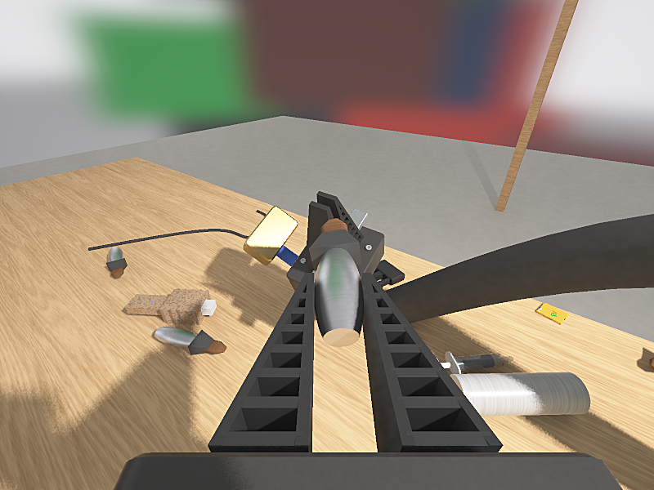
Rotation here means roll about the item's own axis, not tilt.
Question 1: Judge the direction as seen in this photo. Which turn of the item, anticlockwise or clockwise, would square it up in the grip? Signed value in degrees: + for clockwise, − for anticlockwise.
+10
